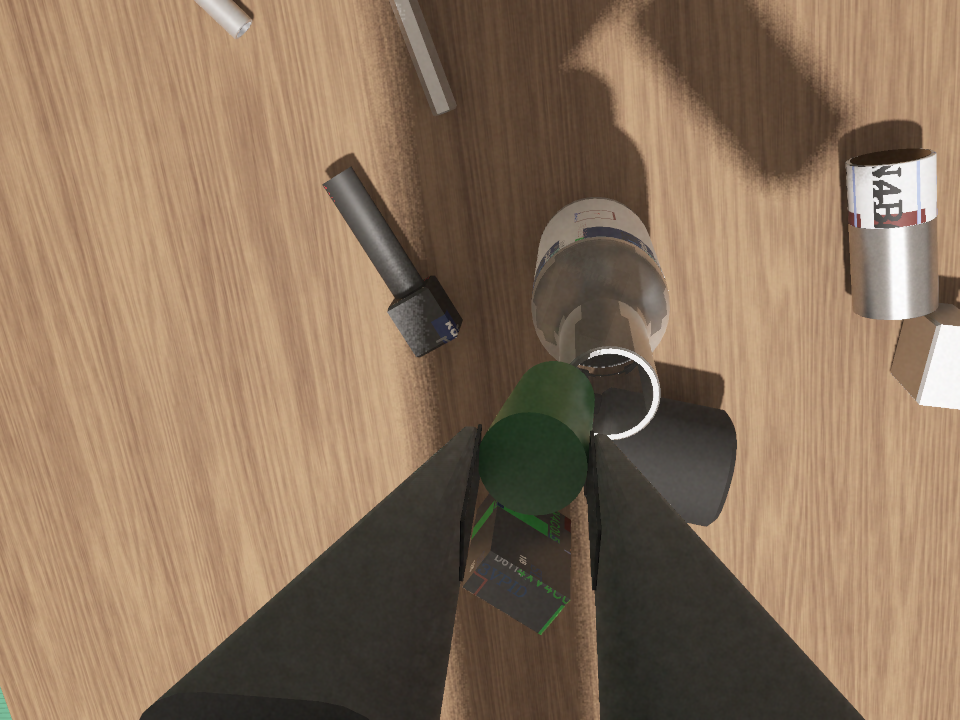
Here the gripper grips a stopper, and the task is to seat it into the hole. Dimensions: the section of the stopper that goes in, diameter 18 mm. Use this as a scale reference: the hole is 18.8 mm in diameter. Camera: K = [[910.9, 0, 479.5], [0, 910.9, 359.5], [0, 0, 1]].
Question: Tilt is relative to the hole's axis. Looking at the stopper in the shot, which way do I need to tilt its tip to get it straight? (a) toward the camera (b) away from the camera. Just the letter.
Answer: a
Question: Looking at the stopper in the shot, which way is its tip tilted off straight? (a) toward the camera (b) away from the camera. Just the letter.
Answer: b
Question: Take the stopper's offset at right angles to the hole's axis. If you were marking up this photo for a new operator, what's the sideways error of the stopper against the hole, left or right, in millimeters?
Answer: Left, 11 mm
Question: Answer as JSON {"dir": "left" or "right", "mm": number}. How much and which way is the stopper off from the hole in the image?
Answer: {"dir": "left", "mm": 11}
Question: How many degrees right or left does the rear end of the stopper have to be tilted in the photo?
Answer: 5° right.
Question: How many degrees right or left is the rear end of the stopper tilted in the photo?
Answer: 5° left.
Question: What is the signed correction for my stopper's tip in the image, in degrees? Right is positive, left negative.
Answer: -5°
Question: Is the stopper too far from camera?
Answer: No
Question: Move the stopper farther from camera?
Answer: Yes
